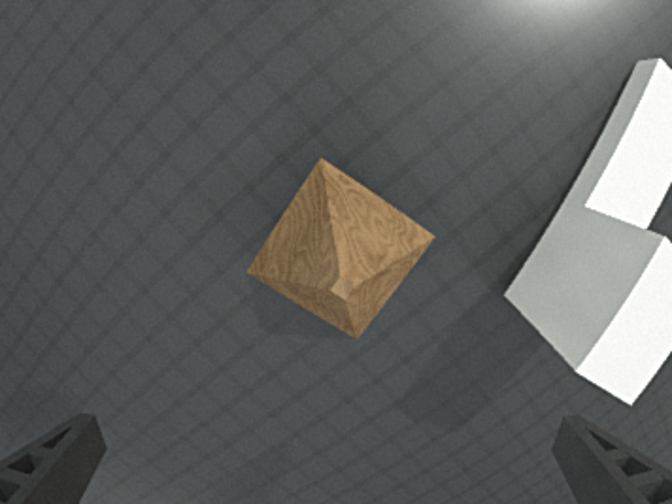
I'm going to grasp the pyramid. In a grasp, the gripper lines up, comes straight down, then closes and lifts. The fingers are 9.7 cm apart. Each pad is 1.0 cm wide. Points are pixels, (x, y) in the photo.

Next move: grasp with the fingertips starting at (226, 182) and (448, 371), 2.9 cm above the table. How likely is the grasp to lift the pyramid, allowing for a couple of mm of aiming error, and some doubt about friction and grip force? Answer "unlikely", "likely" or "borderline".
borderline
